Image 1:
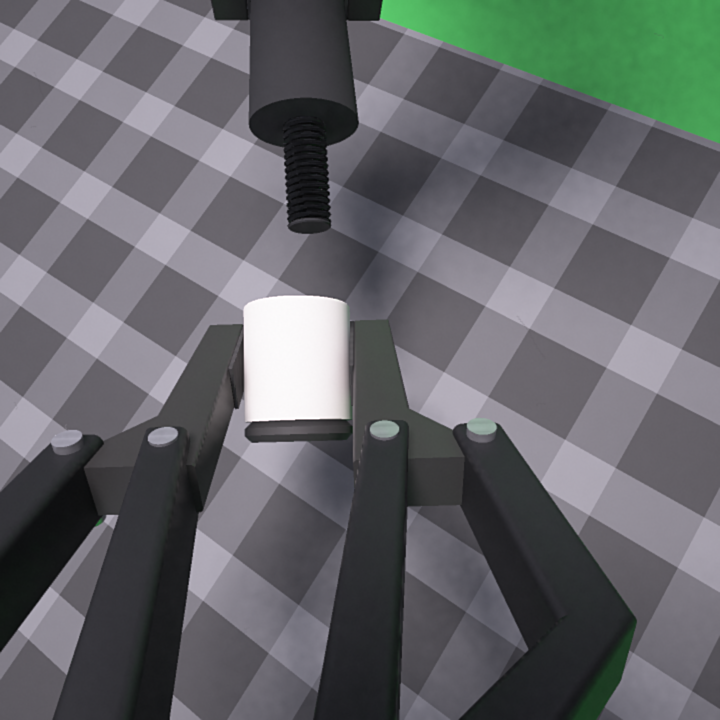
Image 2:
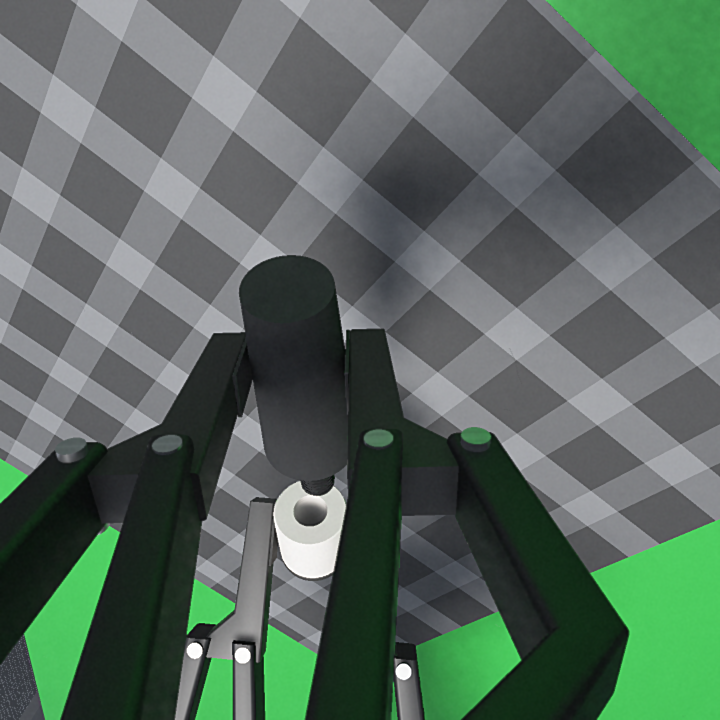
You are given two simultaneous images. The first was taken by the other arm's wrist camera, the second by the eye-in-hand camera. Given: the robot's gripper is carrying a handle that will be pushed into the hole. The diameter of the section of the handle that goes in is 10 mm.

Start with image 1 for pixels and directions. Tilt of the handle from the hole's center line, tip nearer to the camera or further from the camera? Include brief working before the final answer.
Tip at (309, 227)
50 mm back along its center line: (298, 14)
If it were straight, that would be at (305, 19)
The difference has a component of 4.7 px nearer to the camera
At about 2.89 px/mm, that's 4.7 / 2.89 = 1.6 mm
Its rear end leans asin(1.6 / 50) = 2° that way, so its tip points further from the camera
Final answer: Further
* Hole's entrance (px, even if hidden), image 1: (297, 307)
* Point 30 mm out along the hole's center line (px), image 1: (294, 175)
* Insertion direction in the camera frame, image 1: [0.03, 0.99, -0.13]
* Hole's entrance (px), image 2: (310, 510)
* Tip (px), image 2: (318, 481)
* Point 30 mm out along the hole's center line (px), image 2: (304, 459)
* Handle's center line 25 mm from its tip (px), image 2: (310, 435)
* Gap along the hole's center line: 17.9 mm
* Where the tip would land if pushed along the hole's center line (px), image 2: (320, 510)
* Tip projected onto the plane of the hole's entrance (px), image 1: (311, 307)
